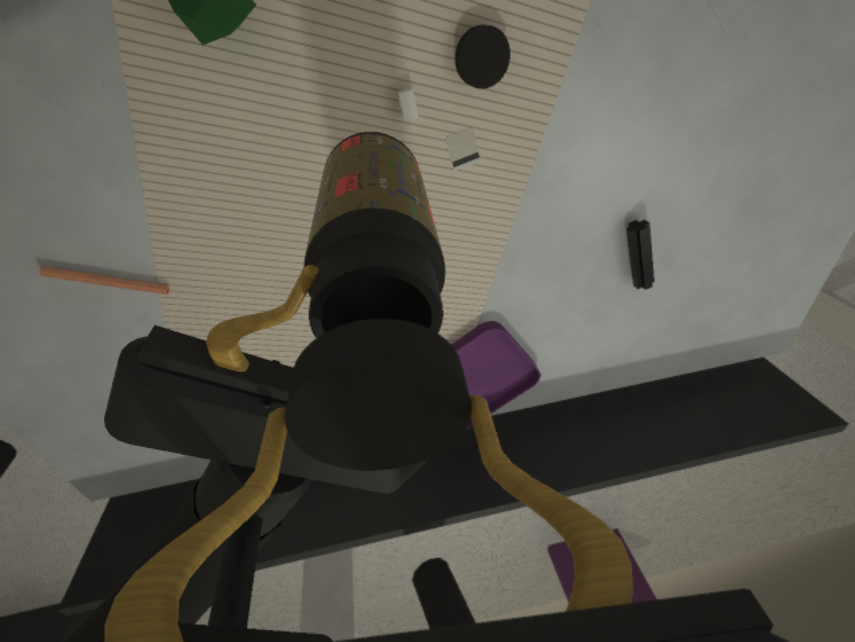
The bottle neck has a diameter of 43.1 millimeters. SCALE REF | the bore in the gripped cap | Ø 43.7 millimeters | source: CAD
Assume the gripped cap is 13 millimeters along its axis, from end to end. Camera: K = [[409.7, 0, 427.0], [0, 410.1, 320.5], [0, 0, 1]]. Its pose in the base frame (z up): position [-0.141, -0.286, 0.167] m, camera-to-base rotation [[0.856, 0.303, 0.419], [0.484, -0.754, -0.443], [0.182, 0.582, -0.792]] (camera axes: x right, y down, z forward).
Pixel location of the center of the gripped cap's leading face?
[379, 382]

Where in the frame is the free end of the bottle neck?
[377, 321]

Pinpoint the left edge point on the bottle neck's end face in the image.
[311, 323]

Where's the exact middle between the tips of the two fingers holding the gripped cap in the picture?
[380, 406]

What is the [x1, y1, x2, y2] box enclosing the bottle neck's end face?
[311, 266, 440, 365]

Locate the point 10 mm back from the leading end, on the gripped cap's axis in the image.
[380, 411]

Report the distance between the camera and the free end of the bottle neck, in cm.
13.3 cm

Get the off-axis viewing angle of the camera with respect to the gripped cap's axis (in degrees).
49

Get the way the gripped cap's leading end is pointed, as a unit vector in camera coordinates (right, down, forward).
[-0.12, -0.65, 0.75]

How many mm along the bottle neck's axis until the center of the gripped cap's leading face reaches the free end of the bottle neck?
23.2 mm

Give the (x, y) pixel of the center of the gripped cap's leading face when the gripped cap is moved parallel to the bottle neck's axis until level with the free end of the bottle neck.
[377, 328]

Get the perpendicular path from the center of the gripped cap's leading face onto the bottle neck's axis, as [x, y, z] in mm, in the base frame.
[-1.4, 2.6, 0.2]

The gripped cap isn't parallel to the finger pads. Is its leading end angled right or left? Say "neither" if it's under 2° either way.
neither

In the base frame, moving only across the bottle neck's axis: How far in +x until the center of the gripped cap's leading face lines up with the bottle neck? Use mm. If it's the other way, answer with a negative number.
-1.4

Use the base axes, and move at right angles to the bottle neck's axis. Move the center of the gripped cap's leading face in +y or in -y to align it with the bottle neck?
+y

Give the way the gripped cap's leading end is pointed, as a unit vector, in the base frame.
[0.01, 0.10, -1.00]

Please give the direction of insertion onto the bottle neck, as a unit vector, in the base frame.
[0.03, 0.10, -1.00]

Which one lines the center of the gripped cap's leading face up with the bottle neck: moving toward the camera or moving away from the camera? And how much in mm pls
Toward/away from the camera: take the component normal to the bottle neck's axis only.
3.0 mm toward
